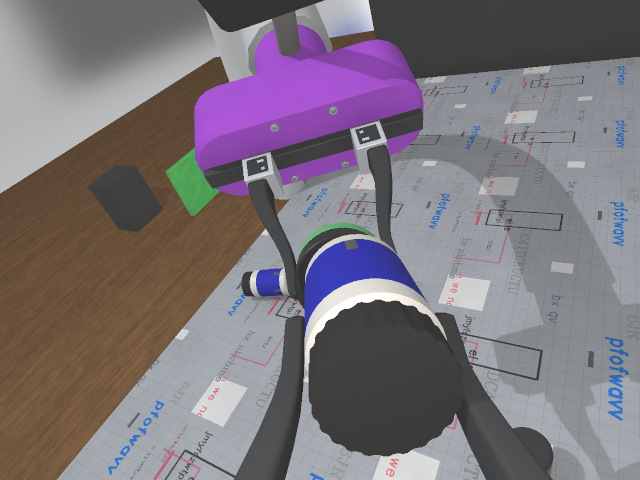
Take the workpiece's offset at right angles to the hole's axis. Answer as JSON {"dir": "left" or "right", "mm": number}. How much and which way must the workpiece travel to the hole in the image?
{"dir": "left", "mm": 4.3}
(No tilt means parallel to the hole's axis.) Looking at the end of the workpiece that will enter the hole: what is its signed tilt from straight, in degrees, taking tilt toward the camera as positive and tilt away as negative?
2°
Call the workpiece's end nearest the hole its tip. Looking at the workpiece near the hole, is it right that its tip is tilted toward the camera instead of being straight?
Yes
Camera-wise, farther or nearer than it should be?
Nearer
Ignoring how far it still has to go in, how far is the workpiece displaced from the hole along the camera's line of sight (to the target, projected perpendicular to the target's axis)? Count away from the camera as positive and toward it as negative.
-12.7 mm
